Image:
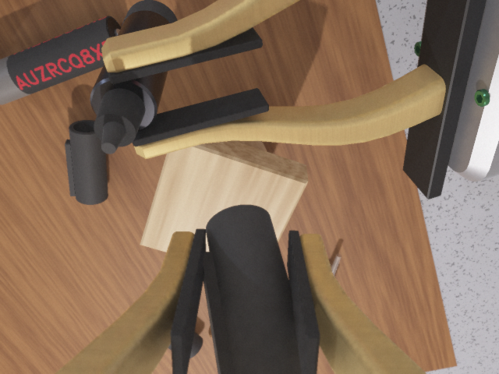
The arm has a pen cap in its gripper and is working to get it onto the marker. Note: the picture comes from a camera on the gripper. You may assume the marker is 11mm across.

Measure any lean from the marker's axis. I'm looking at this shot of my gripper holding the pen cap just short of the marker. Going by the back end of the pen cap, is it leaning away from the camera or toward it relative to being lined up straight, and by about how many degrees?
Away from the camera, 3°
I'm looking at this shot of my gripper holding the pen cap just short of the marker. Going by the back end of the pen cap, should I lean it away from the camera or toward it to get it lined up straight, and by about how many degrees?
Toward the camera, 3°
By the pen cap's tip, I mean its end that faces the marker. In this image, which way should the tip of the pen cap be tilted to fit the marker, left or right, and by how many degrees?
Right, 13 degrees
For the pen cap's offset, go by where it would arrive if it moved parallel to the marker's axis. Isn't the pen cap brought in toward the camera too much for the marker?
No
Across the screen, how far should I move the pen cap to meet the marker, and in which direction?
33.0 mm to the left
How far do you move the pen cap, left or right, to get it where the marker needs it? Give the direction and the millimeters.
33.0 mm left
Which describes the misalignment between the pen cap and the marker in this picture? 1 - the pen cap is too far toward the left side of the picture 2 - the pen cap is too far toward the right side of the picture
2
